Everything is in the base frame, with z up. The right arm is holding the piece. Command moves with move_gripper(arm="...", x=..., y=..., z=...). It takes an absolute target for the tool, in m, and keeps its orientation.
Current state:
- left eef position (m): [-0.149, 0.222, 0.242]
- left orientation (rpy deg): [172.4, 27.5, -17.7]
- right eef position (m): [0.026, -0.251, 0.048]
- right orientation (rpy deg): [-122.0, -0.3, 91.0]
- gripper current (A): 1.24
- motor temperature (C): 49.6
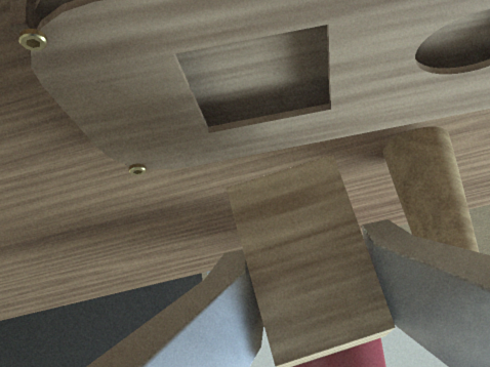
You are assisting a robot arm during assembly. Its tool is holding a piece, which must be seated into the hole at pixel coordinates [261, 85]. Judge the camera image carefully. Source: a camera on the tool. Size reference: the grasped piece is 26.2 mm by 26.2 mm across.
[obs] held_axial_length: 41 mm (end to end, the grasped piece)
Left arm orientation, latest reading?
[172.4, 27.5, -17.7]
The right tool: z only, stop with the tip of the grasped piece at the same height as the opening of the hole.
move_gripper(arm="right", x=0.026, y=-0.251, z=0.030)
